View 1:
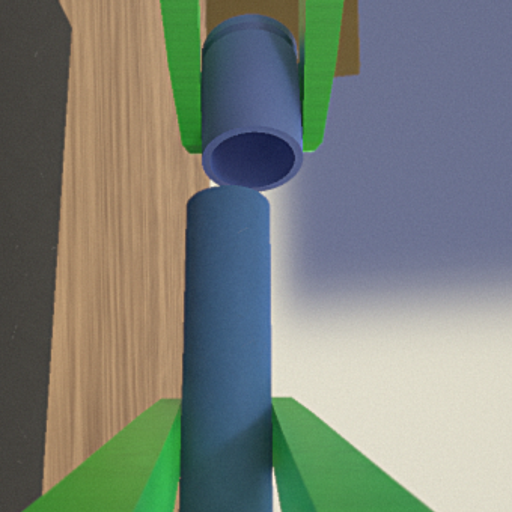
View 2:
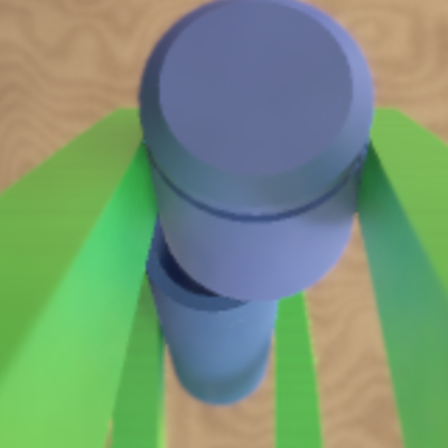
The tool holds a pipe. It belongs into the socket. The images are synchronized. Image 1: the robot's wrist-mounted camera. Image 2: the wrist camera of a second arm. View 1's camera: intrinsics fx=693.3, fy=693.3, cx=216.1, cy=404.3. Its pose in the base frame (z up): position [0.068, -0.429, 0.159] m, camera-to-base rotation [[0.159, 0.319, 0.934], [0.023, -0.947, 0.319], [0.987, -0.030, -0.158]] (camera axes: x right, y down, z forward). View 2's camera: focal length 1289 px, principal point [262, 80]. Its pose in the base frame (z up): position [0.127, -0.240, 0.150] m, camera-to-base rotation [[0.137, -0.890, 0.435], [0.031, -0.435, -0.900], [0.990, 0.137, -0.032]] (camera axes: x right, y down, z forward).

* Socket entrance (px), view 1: [252, 161]
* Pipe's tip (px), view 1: [228, 208]
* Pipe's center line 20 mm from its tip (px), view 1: [227, 318]
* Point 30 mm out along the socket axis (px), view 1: [257, 317]
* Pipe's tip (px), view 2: [213, 238]
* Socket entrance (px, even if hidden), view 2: [257, 207]
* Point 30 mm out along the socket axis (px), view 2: [258, 301]
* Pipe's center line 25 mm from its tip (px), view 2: [216, 293]
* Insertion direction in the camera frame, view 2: [0.00, -0.44, -0.90]
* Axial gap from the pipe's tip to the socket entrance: 9.3 mm
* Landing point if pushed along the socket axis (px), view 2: [209, 205]
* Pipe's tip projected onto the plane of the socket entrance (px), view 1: [227, 162]
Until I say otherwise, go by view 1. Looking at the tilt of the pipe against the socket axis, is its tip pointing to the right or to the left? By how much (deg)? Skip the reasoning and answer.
Right, 1°
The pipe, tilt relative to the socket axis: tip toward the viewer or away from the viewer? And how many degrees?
Toward, 5°
